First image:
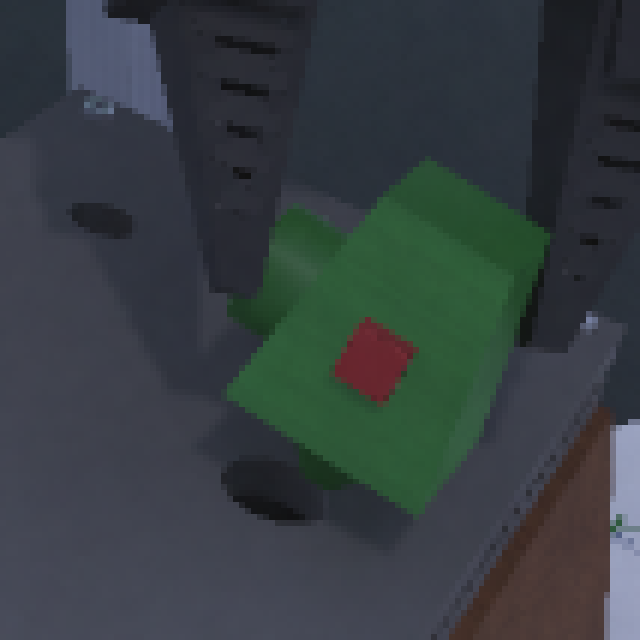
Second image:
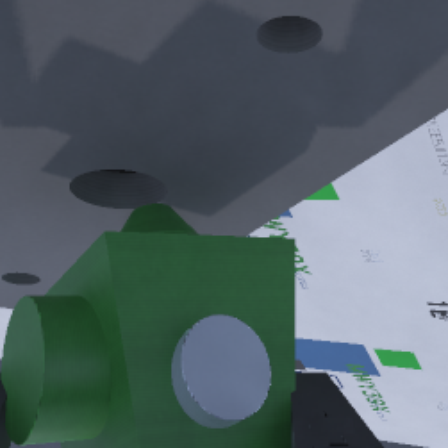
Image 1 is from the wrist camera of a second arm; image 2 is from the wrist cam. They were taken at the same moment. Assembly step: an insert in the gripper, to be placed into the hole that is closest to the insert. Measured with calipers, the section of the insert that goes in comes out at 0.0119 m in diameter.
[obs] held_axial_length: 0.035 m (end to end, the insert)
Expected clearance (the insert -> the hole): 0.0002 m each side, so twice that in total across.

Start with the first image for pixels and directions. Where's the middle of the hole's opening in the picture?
[276, 490]
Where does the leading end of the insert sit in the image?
[321, 475]
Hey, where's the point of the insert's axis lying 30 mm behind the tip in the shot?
[449, 251]
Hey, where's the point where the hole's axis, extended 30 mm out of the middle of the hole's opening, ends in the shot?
[356, 253]
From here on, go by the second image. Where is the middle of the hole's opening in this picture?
[118, 190]
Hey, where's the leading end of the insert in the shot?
[151, 212]
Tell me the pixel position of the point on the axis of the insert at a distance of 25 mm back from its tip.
[177, 429]
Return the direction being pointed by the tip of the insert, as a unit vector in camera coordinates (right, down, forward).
[-0.17, -0.81, 0.56]
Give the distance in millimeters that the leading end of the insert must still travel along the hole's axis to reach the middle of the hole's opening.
2.9 mm
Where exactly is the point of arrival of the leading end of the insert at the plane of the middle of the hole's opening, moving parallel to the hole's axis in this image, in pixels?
[152, 190]
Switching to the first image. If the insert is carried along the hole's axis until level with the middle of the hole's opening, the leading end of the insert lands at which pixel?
[314, 497]
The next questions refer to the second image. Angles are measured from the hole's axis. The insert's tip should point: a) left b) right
b
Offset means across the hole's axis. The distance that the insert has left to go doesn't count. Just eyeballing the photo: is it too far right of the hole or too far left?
It's too far right.
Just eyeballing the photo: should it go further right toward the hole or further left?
It should go further left.
